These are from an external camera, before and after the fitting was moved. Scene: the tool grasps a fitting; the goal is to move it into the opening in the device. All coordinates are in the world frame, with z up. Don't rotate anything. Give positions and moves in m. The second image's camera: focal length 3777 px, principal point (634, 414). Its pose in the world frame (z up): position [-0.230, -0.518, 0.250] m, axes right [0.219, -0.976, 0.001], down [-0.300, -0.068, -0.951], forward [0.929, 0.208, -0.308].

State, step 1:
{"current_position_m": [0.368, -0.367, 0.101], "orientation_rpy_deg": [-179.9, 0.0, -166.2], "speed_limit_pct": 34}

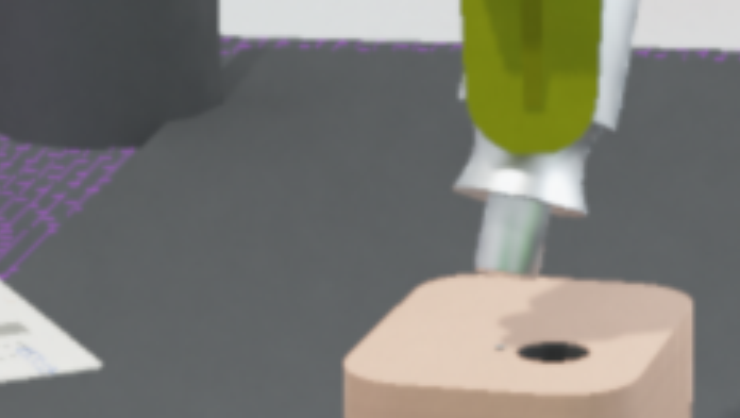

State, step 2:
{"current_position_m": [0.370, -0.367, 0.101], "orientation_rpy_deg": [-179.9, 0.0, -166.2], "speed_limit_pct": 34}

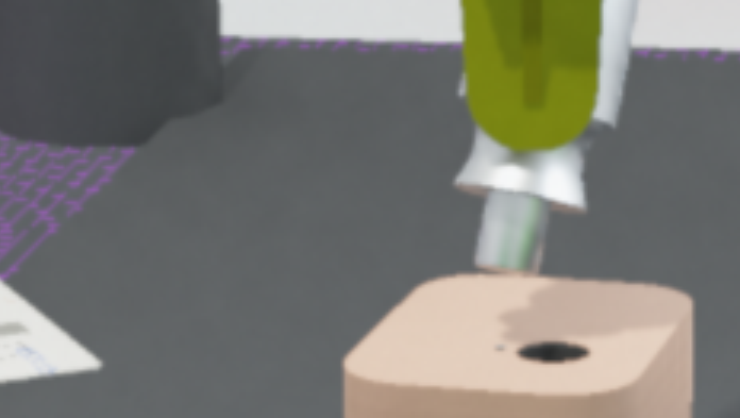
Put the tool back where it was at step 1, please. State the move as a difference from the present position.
[-0.002, 0.000, 0.000]
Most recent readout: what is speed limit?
34%
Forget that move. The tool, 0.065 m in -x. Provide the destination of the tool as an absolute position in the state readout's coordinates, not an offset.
[0.305, -0.367, 0.101]
